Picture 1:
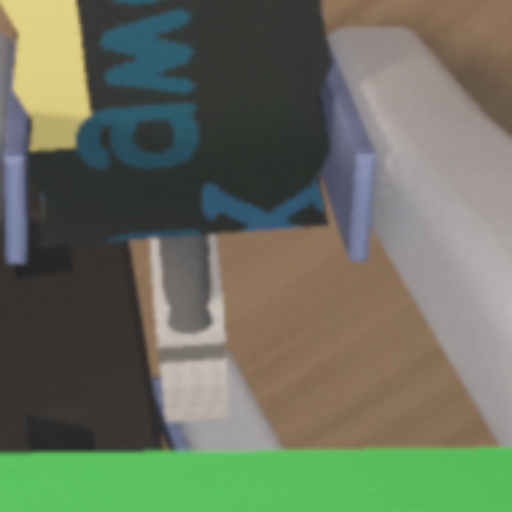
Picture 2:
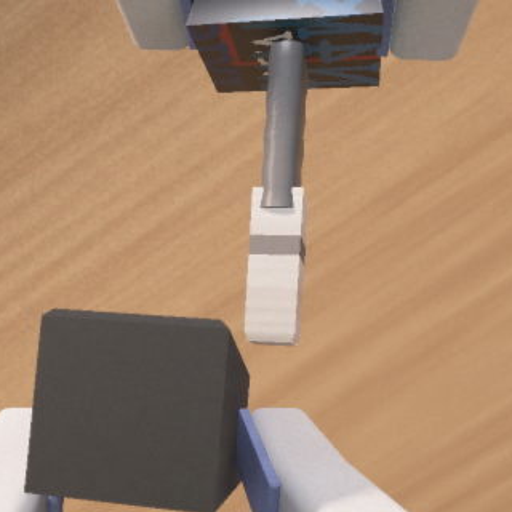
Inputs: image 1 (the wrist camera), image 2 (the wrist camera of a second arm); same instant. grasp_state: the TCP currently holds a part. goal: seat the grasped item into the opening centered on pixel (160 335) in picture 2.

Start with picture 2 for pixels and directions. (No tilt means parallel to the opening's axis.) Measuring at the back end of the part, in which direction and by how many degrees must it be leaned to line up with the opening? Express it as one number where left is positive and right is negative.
-2°
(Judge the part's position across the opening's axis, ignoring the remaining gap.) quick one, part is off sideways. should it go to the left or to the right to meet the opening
to the left
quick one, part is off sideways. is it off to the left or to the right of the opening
to the right
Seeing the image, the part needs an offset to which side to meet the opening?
The left
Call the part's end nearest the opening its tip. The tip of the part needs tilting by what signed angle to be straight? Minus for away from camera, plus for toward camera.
+3°
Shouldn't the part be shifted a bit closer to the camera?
Yes
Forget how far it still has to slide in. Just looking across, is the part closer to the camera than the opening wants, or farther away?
farther away
